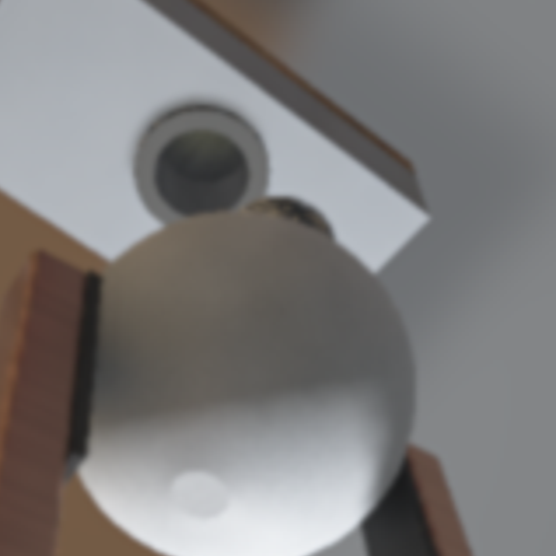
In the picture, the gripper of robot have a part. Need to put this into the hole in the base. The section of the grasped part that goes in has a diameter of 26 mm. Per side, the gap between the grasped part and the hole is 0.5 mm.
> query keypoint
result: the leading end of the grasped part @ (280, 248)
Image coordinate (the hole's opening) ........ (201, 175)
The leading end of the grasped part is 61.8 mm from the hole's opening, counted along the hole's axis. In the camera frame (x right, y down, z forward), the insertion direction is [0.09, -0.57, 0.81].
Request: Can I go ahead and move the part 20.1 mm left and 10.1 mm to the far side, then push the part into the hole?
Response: No. Swing the part's back end 9° right and 4° to the far side, pivoting on its leading end. Then make that move, and guide it straight in.

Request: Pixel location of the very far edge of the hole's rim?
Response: (200, 219)

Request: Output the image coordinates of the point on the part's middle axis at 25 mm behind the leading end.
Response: (264, 298)

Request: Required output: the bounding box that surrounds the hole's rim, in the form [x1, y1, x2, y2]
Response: [153, 129, 249, 219]

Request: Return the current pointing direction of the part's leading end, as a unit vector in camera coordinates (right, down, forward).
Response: [0.24, -0.50, 0.83]

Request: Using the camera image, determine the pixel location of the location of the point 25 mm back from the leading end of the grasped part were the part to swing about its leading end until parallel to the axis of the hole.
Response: (282, 307)

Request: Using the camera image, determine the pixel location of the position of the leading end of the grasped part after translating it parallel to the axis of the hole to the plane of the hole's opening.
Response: (275, 142)
